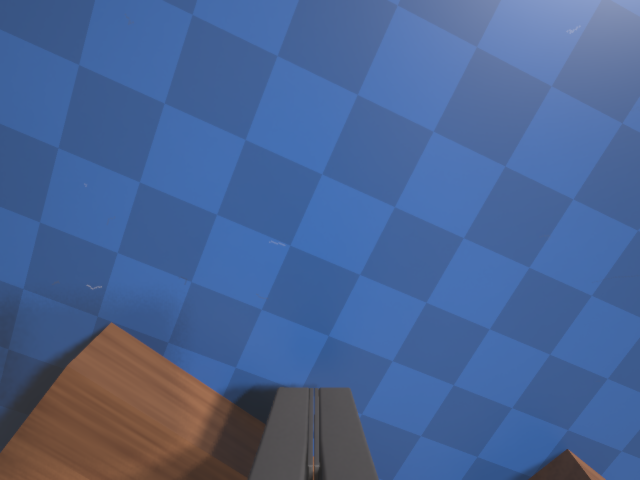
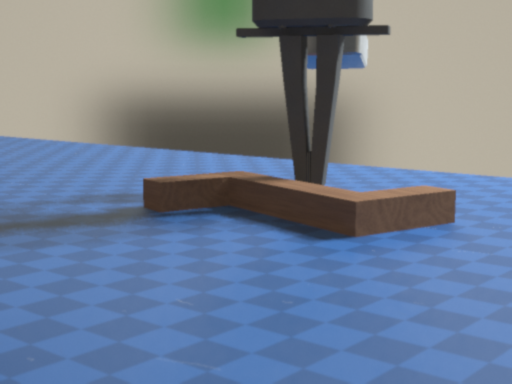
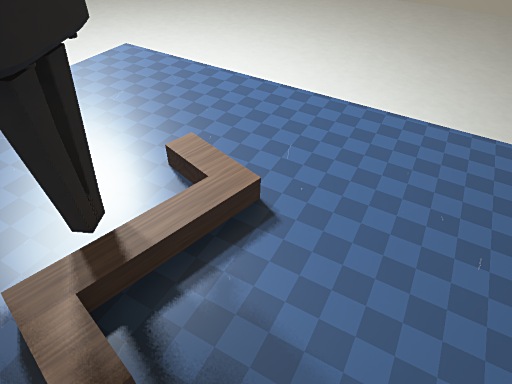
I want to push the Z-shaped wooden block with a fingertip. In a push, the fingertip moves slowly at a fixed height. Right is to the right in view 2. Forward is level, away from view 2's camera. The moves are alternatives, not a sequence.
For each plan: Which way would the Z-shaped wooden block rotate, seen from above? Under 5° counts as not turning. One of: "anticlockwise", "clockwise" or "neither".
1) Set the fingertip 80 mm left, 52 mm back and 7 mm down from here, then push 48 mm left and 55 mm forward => clockwise
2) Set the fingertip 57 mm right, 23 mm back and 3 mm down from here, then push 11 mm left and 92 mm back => clockwise
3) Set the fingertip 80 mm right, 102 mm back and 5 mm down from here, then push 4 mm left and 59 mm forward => anticlockwise
